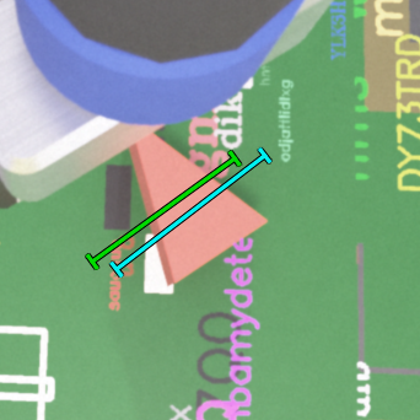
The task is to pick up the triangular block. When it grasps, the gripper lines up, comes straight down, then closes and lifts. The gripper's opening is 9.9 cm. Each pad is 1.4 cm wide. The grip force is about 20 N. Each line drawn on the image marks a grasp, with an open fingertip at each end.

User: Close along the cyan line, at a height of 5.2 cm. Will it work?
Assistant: No
